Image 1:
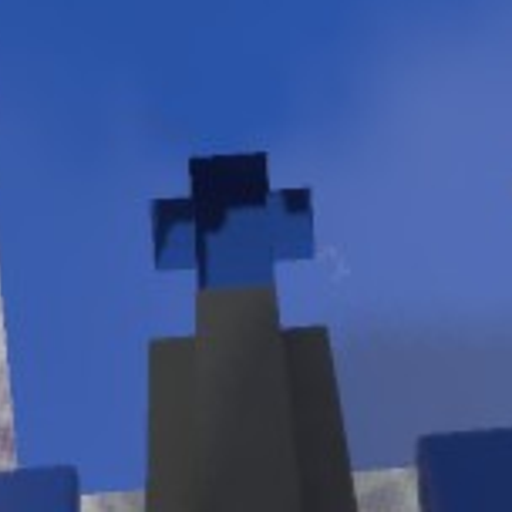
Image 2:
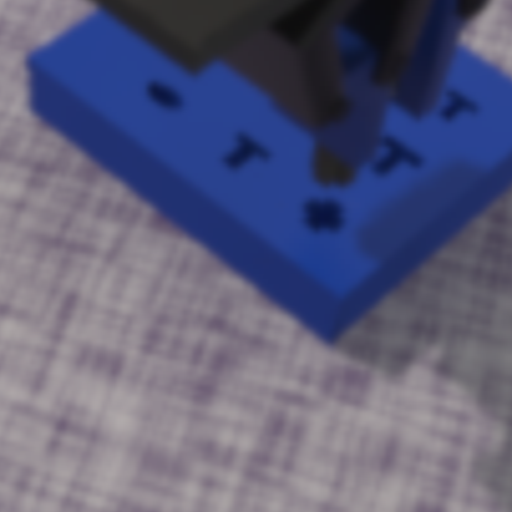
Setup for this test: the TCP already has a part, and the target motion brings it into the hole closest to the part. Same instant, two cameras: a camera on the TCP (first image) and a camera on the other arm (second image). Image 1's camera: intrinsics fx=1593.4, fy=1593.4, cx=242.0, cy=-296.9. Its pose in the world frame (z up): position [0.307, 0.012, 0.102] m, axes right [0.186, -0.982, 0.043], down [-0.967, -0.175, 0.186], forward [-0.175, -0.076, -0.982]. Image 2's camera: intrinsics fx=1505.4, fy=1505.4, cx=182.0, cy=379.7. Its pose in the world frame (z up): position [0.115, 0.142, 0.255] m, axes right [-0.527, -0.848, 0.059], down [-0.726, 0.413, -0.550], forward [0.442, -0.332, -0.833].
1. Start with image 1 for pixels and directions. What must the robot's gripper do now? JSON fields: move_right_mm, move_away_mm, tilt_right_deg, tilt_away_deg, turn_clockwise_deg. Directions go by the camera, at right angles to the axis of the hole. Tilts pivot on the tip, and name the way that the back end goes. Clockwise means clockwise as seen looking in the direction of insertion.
{"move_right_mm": 0.1, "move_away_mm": -0.1, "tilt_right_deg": 0, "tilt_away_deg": 0, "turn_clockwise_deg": 0}
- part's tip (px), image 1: (240, 363)
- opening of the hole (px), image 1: (232, 229)
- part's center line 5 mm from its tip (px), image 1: (245, 427)
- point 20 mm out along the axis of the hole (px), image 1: (249, 453)
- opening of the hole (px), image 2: (323, 214)
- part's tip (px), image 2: (332, 173)
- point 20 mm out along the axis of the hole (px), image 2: (337, 149)
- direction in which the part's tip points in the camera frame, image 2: [-0.06, 0.55, 0.83]
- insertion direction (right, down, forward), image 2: [-0.06, 0.55, 0.83]
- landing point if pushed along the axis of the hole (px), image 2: (323, 215)
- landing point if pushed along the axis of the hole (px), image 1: (231, 230)
